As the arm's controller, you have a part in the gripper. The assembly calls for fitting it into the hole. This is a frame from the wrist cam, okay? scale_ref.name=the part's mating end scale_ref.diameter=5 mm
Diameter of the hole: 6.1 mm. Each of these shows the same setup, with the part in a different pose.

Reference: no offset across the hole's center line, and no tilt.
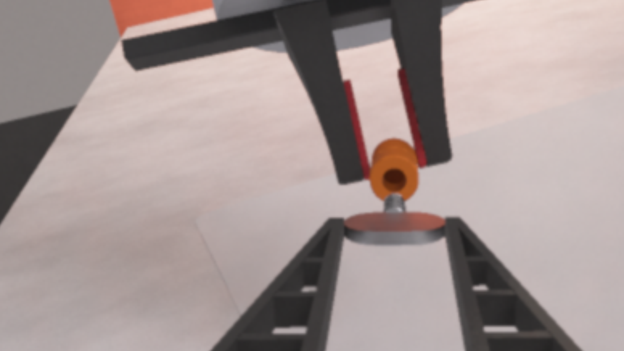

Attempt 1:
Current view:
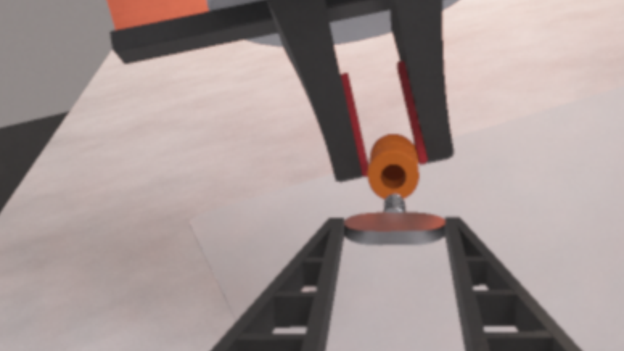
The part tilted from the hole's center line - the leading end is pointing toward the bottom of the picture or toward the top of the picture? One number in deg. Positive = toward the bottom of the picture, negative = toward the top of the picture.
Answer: 0
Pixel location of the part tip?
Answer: (394, 204)
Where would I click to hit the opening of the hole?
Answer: (393, 176)
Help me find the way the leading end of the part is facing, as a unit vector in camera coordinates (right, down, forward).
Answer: [-0.01, -0.23, 0.97]

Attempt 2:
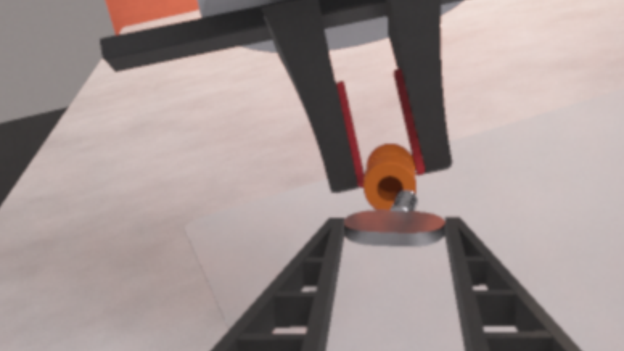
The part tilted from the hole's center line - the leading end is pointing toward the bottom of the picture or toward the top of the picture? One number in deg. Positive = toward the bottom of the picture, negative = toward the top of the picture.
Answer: -2
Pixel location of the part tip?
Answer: (407, 200)
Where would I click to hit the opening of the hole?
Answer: (390, 188)
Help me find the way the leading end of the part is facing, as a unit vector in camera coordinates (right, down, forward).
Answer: [0.15, -0.27, 0.95]

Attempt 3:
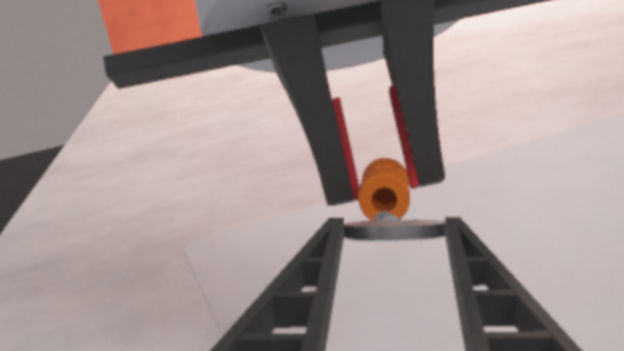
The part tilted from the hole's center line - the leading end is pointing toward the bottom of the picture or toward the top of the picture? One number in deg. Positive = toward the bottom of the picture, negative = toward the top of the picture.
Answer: 9
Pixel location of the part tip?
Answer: (384, 222)
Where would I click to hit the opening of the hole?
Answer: (384, 199)
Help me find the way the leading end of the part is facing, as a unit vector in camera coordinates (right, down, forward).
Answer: [-0.13, -0.03, 0.99]

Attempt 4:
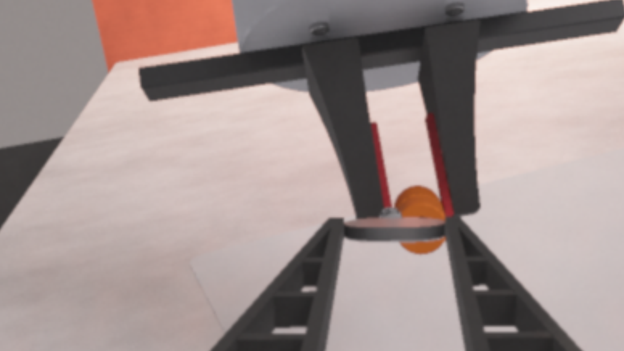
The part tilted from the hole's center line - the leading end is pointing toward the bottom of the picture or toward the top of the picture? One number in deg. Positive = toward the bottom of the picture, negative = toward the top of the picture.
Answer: 6
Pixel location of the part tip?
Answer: (390, 218)
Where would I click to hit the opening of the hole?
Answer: (421, 229)
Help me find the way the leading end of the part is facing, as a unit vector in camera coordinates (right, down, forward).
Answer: [-0.06, -0.08, 1.00]

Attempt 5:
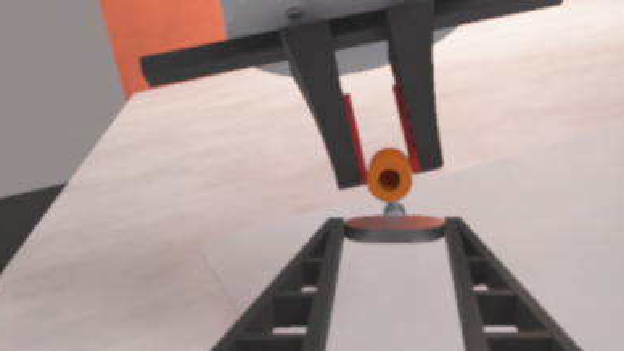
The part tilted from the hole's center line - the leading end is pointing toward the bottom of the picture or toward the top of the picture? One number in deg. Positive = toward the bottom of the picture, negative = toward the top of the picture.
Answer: 0
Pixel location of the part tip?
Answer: (394, 211)
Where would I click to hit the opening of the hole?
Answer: (389, 180)
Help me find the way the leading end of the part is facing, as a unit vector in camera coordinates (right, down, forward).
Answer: [-0.01, -0.15, 0.99]

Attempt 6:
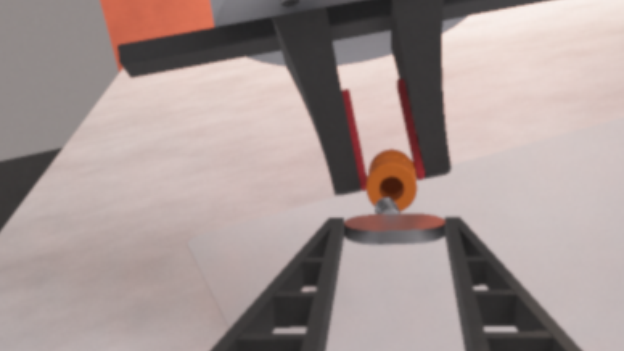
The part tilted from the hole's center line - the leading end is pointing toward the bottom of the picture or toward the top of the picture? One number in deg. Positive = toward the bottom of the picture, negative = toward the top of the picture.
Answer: 0
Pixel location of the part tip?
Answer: (385, 208)
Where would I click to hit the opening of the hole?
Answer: (391, 188)
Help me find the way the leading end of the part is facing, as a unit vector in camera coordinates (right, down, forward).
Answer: [-0.12, -0.19, 0.98]
